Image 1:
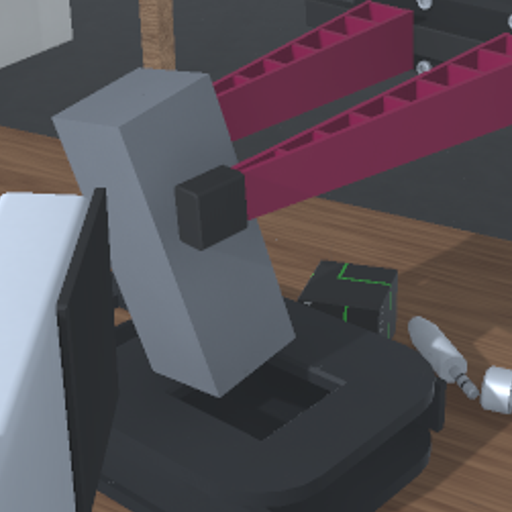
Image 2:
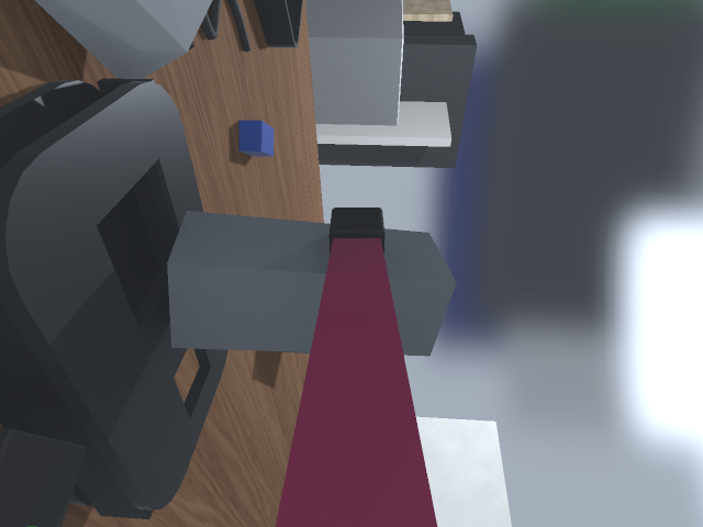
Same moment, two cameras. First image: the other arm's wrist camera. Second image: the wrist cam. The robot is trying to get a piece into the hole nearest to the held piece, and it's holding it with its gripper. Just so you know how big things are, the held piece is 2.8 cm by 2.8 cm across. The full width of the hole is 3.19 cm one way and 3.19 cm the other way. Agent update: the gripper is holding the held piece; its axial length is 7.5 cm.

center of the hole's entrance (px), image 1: (255, 386)
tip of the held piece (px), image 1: (223, 354)
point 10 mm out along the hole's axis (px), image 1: (254, 353)
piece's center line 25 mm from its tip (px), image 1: (194, 274)
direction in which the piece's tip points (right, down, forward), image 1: [0.29, 0.85, 0.44]
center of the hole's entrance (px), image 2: (150, 243)
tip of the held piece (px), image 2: (179, 277)
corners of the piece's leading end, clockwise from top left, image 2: (186, 210), (188, 287), (171, 347), (167, 263)
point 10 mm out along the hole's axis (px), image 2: (186, 245)
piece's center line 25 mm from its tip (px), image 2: (268, 282)
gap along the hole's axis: 5 mm
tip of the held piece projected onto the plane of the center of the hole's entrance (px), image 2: (161, 276)
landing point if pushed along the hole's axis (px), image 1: (224, 371)
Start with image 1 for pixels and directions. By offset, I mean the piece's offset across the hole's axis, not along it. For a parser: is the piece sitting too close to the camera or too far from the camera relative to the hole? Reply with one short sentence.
It is too far from the camera.
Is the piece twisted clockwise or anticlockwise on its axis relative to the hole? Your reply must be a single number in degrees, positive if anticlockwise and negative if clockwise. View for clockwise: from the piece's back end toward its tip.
-5
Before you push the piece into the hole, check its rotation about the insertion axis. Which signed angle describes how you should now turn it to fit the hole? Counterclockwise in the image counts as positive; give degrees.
+5°
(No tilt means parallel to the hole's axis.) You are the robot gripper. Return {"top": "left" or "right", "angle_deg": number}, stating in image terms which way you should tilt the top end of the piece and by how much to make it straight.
{"top": "right", "angle_deg": 15}
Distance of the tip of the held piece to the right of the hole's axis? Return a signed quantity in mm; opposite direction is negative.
-8
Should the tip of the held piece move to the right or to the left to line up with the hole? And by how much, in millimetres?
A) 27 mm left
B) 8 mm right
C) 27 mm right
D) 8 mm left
B
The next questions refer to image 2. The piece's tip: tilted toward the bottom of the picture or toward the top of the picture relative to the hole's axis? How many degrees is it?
2° up
